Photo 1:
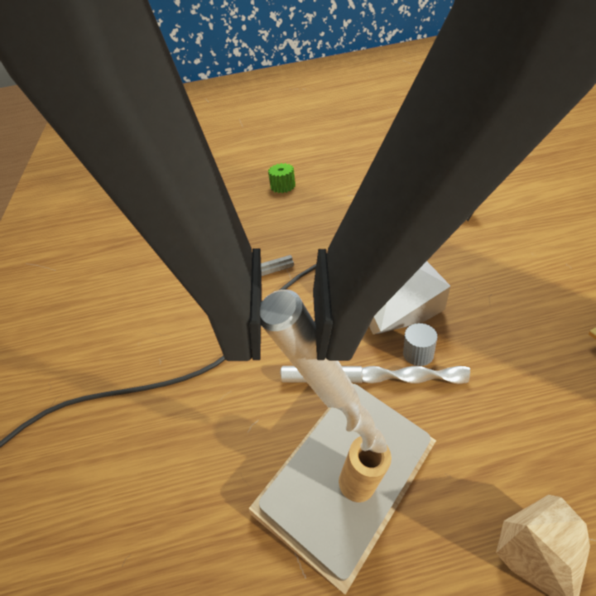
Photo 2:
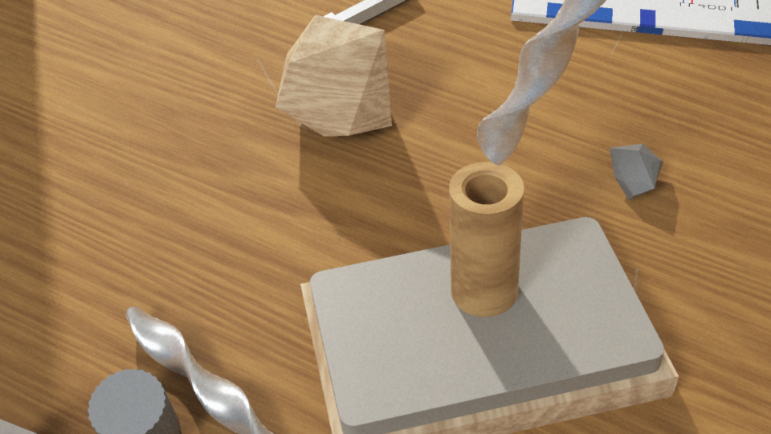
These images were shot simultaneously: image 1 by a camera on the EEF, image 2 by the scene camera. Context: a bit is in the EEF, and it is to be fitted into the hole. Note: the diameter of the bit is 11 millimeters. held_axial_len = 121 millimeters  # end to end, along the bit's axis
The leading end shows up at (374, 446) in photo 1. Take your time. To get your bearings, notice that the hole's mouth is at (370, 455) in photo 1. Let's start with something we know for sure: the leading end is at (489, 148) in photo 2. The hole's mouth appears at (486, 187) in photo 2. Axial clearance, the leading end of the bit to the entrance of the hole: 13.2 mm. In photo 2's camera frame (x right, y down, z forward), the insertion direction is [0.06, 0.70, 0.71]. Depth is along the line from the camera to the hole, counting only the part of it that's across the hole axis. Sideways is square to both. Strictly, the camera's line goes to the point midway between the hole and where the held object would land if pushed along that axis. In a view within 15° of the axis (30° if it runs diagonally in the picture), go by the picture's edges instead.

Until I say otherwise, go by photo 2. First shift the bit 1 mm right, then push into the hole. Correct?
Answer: No. That move goes the wrong way. Swing the bit's tail end 20° left and 8° farther from the camera, pivoting on its leading end. Shift the bit 1 mm left. Then guide it straight in.
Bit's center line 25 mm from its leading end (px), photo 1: (363, 429)
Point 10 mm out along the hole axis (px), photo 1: (374, 447)
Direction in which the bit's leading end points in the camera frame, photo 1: [0.33, 0.53, 0.78]
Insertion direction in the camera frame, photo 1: [-0.03, 0.63, 0.77]
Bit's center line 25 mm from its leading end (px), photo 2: (528, 83)
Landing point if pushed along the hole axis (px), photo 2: (488, 186)
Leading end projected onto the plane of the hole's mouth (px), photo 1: (369, 456)
